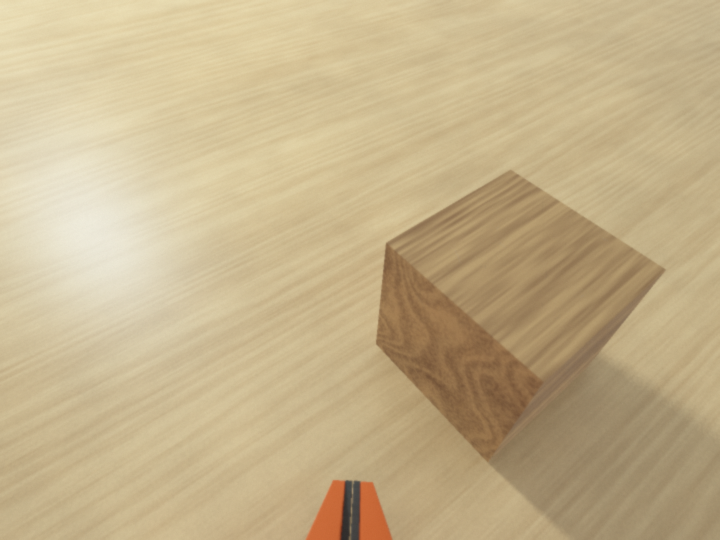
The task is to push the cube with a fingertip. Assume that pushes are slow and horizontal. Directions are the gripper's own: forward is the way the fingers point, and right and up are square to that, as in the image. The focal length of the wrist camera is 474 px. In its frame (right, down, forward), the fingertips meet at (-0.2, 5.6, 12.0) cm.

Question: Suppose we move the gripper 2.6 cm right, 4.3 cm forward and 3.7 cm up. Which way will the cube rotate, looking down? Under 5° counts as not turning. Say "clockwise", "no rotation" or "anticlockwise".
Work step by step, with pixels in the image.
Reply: The push goes from (352, 491) to (441, 312).
In the image, it goes mostly up.
The center of mass is at (499, 312). Projected to the push's height, it's at (487, 340).
The push's line passes left of the center of mass.
Pushing up, left of the center of mass, turns it clockwise.
Answer: clockwise
